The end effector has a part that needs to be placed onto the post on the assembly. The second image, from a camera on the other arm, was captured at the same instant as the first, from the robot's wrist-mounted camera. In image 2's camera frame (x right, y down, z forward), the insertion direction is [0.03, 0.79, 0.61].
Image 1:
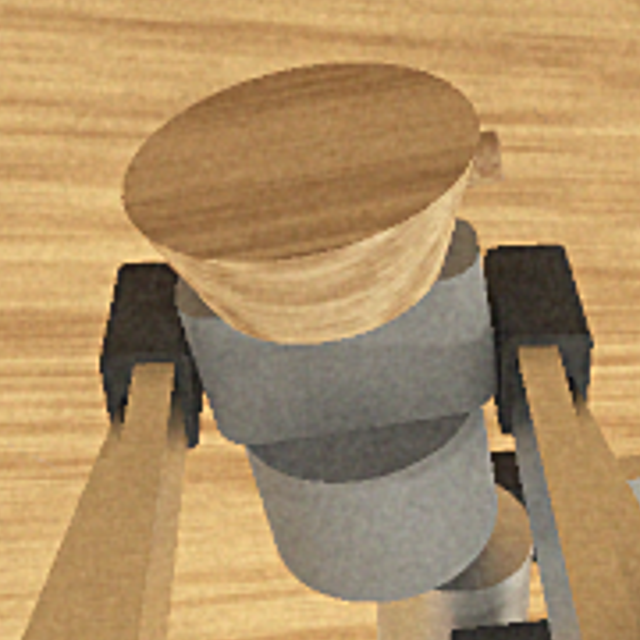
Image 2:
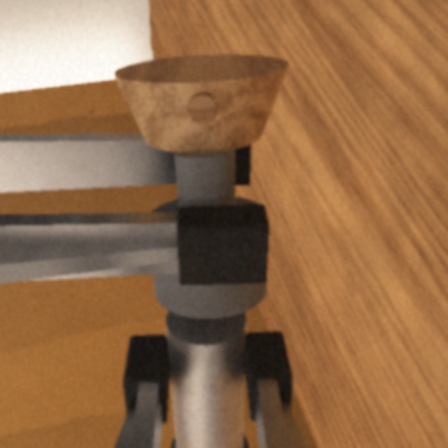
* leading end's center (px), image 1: [384, 512]
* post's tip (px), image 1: [453, 530]
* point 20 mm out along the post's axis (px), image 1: [455, 418]
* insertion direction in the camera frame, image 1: [0.05, 0.82, 0.56]
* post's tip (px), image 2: [205, 318]
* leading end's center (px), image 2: [210, 290]
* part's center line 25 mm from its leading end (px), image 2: [206, 203]
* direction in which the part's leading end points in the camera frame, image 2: [0.05, 0.87, 0.49]
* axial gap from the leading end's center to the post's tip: 2 mm
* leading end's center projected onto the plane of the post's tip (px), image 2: [211, 297]
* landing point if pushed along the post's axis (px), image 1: [384, 524]
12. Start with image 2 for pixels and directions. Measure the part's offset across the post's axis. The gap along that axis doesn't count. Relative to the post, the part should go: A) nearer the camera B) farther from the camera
A
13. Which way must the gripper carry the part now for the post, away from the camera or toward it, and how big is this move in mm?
Toward the camera, 9 mm.
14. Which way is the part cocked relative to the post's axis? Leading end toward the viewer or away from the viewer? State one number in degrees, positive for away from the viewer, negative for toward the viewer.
-8
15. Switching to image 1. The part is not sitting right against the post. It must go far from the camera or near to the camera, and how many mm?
Near to the camera, by 1 mm.
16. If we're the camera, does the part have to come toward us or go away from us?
toward us
